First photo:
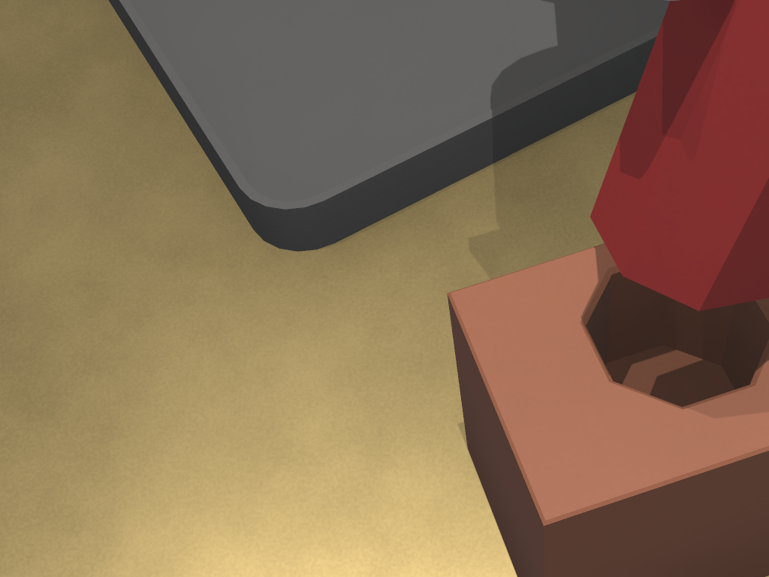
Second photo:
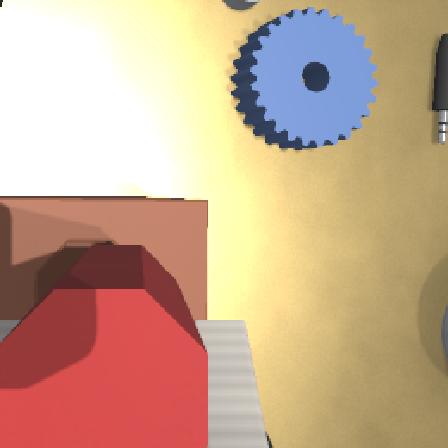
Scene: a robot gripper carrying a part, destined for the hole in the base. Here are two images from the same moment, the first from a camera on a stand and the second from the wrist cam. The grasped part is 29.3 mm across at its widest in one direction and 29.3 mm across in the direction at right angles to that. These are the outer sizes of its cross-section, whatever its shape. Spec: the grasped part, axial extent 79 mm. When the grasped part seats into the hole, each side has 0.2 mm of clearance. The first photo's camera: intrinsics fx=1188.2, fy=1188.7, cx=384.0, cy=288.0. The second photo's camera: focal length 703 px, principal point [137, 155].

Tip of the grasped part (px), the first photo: [690, 231]
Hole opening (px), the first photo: [678, 324]
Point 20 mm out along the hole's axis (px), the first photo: [688, 256]
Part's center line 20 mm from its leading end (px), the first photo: [735, 137]
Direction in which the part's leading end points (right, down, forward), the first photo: [-0.12, 0.63, 0.77]
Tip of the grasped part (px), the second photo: [116, 304]
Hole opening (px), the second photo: [90, 294]
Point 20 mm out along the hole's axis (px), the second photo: [103, 305]
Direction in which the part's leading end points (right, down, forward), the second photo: [0.00, 0.05, 1.00]
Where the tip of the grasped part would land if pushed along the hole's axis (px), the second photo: [94, 287]
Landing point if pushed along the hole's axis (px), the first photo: [675, 334]
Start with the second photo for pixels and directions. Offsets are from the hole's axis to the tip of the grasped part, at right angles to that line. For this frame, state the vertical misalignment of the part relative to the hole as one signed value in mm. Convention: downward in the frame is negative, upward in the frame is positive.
+1.7 mm
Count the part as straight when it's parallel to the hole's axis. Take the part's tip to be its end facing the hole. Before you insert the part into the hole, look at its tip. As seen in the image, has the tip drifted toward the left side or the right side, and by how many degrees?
The right side, 14.2 degrees
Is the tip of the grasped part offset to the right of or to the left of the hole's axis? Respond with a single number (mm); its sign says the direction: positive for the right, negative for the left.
1.4
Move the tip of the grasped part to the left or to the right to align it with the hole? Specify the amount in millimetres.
1.4 mm left
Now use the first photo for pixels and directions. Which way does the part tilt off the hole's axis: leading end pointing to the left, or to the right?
Left
